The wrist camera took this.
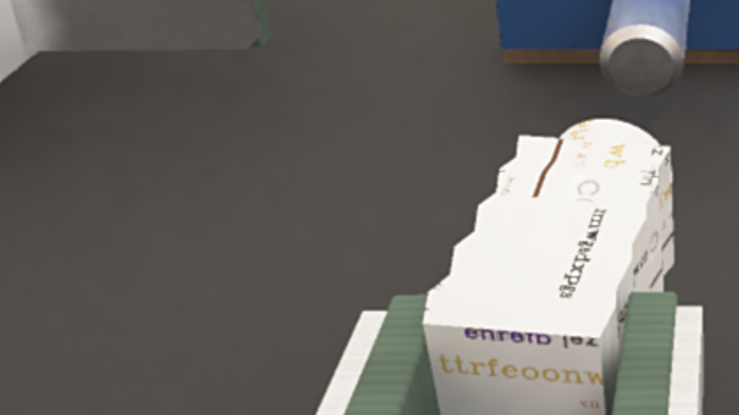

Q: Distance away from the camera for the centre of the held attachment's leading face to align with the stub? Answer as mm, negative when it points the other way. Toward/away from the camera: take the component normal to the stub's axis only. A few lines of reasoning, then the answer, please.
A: Leading end at [612, 169], stub at [641, 66]
Gap along the axis ≈ 39.5 mm
Pushed straight on, it lands at [632, 61]
Its miss has a component of 3.3 px nearer to the camera
Scale that way ≈ 4.07 px/mm
Offset = 3.3 / 4.07 = 0.8 mm
Answer: 0.8

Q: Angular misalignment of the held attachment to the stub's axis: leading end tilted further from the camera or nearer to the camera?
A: nearer

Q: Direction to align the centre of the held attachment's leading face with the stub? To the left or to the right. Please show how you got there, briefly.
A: Leading end at [612, 169], stub at [641, 66]
Gap along the axis ≈ 39.5 mm
Pushed straight on, it lands at [632, 61]
Its miss has a component of 9.6 px to the left
Scale that way ≈ 4.76 px/mm
Offset = 9.6 / 4.76 = 2.0 mm
Answer: right

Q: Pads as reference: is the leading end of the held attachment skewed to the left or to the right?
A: right

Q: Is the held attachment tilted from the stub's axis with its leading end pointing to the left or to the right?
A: right

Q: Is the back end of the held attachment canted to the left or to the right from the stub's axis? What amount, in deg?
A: 8 deg left

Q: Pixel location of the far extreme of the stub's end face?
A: [636, 93]

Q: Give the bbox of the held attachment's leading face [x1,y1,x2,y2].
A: [551, 118, 672, 218]

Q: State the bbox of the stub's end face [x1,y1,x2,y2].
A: [608, 38, 673, 93]

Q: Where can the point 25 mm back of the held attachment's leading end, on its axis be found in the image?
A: [573, 262]
